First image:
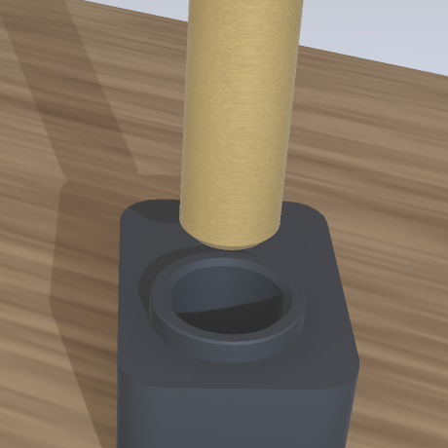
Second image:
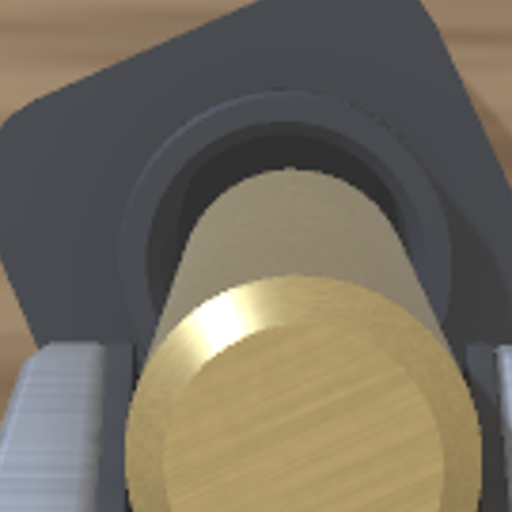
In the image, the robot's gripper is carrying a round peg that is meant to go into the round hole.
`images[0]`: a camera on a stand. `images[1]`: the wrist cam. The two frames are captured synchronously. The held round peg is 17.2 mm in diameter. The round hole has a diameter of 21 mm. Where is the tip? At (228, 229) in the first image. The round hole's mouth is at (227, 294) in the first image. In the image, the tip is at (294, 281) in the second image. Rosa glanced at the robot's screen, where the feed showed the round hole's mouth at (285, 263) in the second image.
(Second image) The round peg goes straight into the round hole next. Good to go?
Yes. It's lined up and straight, so guide it straight in.
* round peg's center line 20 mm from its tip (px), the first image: (236, 123)
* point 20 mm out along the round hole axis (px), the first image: (235, 198)
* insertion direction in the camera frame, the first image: [-0.03, 0.78, 0.63]
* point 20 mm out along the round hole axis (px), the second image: (283, 291)
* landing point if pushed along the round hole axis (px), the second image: (294, 262)
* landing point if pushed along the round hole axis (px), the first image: (223, 293)
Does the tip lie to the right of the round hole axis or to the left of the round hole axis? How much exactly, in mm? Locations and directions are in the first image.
1 mm left
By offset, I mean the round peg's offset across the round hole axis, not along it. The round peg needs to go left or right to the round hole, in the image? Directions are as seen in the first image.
Right
